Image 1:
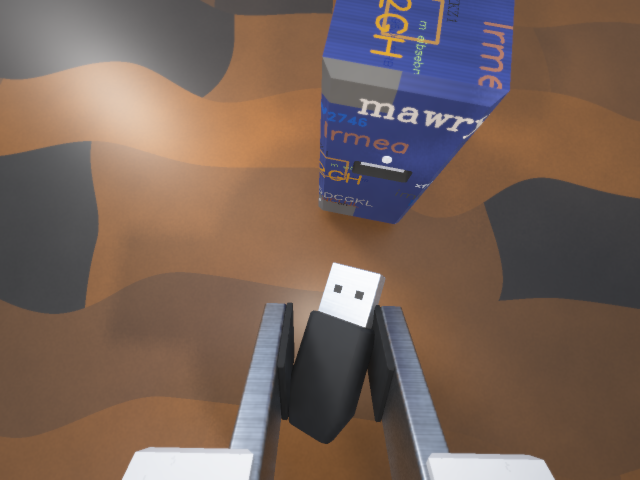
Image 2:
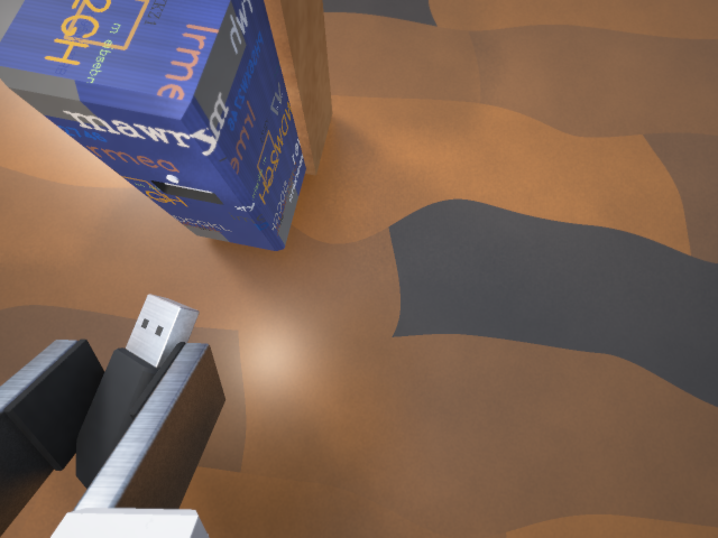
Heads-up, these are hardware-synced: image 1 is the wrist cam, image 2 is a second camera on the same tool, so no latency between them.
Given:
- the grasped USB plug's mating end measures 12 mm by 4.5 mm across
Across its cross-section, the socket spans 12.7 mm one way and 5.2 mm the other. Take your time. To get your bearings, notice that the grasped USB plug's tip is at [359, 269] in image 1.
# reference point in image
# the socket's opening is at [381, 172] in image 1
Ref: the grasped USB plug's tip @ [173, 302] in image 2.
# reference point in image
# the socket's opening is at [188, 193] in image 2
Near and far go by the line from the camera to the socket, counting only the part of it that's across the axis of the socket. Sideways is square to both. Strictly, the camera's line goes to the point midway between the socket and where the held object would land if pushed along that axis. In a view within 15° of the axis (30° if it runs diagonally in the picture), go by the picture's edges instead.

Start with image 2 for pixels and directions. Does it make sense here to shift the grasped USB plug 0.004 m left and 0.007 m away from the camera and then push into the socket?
No. That move goes the wrong way. Tilt the grasped USB plug's tail end 3 deg right and 8 deg towards the camera, pivoting on its tip. Roll it 27 deg clockwise, as seen from its tail end. Move the grasped USB plug 0.004 m left and 0.007 m towards the camera. Then slide it straight in.

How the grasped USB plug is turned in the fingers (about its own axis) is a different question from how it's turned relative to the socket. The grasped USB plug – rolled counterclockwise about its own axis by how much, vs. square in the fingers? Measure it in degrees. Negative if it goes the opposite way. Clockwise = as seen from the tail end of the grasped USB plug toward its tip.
28

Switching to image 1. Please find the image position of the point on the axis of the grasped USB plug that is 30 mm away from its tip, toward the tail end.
[319, 401]

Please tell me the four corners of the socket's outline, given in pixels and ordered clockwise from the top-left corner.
[354, 160], [413, 171], [405, 183], [351, 172]

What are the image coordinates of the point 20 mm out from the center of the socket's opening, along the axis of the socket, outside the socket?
[366, 258]

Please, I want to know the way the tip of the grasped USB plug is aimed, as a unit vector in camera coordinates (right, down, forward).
[0.30, -0.94, 0.14]

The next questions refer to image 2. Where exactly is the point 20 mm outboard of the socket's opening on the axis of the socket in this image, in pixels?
[153, 290]

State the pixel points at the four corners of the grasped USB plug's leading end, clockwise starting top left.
[147, 293], [168, 298], [200, 311], [180, 306]

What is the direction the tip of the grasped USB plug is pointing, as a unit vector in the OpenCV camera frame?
[0.30, -0.94, 0.14]

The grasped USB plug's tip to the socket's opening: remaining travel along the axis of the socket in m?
0.021 m

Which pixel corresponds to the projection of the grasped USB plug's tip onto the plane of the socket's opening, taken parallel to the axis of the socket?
[205, 210]

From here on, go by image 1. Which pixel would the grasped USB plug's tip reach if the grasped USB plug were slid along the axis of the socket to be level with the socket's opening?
[373, 188]

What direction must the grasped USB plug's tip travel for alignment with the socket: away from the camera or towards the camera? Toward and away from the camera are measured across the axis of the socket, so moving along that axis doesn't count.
towards

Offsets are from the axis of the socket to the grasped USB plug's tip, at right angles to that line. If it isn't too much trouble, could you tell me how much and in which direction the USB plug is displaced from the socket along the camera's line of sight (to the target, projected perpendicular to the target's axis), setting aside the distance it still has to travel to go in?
8 mm away from the camera

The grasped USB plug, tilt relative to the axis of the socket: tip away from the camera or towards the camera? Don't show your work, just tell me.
towards

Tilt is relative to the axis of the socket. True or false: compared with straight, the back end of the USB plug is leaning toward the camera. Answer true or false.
false
